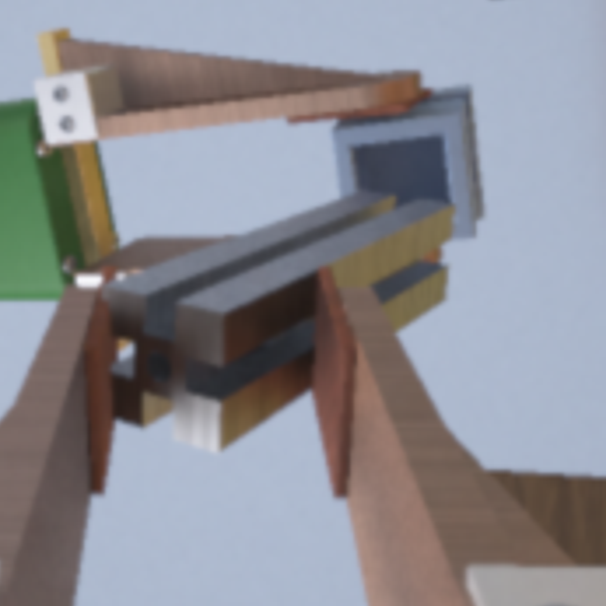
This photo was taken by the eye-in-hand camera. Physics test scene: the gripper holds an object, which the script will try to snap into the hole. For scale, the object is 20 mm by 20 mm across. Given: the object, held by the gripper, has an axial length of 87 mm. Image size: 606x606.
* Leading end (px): [403, 244]
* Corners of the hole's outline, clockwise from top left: [351, 146], [443, 134], [453, 222], [363, 231]
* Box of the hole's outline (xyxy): [351, 134, 453, 231]
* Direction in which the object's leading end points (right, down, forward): [0.58, -0.21, 0.79]
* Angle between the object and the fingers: 33.5°
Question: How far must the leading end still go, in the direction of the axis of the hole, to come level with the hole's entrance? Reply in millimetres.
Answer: Hard to tell when looking along the axis: roughly 21 to 46 mm. A look from the side would settle it.
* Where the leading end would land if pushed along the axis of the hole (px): [413, 212]
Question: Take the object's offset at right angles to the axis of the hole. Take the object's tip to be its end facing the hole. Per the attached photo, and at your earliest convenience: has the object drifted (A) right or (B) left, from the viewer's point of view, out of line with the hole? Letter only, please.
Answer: A
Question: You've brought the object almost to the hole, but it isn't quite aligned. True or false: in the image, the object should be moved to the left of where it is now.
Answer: True
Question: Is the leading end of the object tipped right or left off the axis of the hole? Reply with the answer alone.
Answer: Right
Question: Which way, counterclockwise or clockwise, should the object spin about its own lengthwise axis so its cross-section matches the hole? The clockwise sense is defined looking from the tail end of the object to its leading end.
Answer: Counterclockwise
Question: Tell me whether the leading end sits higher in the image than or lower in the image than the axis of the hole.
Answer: Lower
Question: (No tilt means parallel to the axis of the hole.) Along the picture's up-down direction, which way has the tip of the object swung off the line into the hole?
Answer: Downward
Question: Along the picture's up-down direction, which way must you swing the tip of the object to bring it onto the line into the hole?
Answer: Upward
